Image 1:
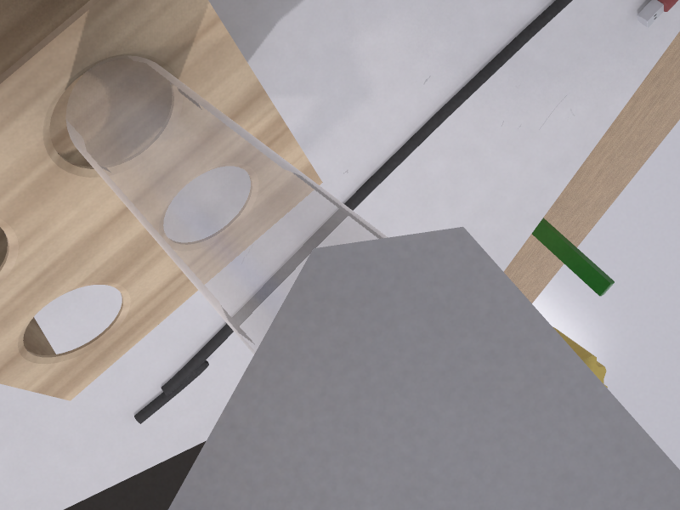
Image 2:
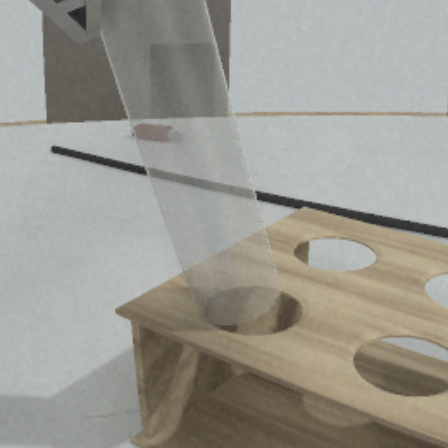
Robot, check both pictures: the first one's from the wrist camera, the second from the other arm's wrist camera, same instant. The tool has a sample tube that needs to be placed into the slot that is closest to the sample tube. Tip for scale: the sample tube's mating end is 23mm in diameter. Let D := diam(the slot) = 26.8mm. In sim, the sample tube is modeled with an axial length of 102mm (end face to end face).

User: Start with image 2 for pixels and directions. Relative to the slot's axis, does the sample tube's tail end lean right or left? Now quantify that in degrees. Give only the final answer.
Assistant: Left, 14°

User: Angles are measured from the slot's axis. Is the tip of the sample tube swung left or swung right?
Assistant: It's swung right.

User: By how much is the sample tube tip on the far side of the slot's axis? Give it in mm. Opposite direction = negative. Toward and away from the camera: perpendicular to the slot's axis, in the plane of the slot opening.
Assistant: -1.5

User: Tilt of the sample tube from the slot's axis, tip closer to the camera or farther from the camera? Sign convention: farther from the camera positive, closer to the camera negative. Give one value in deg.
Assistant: 11
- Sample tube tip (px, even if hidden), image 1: x=124, y=112
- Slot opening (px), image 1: x=117, y=119
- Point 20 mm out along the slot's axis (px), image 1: x=167, y=181
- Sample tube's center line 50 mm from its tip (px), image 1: x=251, y=231
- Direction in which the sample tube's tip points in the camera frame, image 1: [-0.58, -0.49, 0.66]
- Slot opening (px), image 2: x=253, y=306
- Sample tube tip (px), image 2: x=239, y=298
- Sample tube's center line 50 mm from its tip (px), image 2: x=186, y=130
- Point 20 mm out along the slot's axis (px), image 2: x=254, y=238
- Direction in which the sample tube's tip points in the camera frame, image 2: [0.18, 0.80, 0.57]
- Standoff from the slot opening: 3.3 mm
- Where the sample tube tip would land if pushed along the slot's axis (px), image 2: x=238, y=309
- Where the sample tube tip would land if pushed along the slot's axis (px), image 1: x=116, y=102
